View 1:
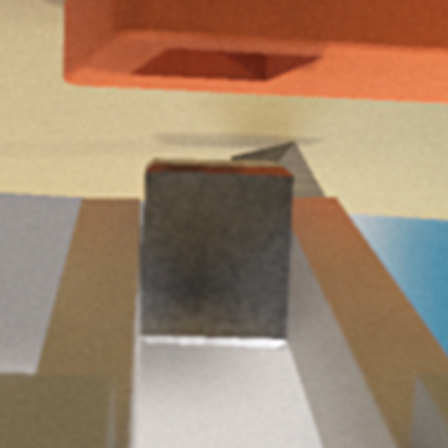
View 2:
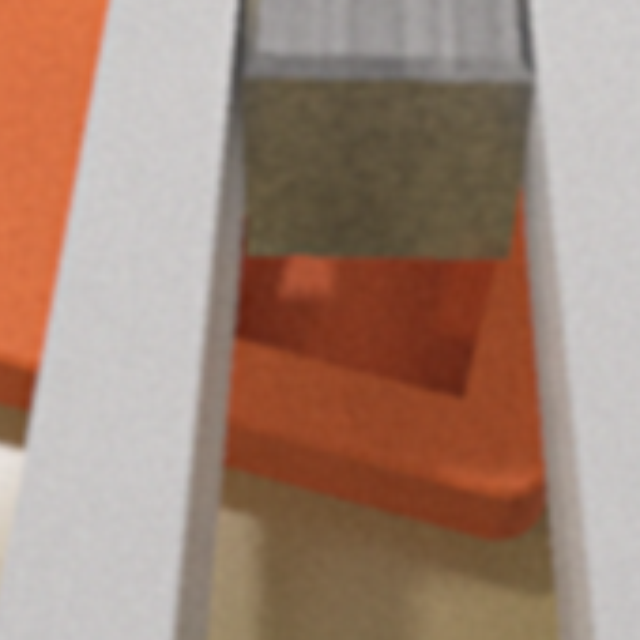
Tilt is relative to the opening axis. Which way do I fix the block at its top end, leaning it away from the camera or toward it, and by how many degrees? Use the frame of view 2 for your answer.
Toward the camera, 7.5°
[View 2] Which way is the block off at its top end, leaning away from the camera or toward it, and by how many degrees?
Away from the camera, 7.5°
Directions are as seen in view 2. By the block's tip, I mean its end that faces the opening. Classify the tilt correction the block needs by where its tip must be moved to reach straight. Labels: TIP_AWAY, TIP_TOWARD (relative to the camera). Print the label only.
TIP_AWAY
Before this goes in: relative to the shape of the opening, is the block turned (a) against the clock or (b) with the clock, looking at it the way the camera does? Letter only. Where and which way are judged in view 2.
a
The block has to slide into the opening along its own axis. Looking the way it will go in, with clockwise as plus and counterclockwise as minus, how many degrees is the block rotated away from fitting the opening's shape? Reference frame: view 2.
-15.0°
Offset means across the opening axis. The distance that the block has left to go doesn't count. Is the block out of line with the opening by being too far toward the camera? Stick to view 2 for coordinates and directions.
No
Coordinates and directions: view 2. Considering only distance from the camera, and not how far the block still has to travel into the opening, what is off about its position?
It is too far from the camera
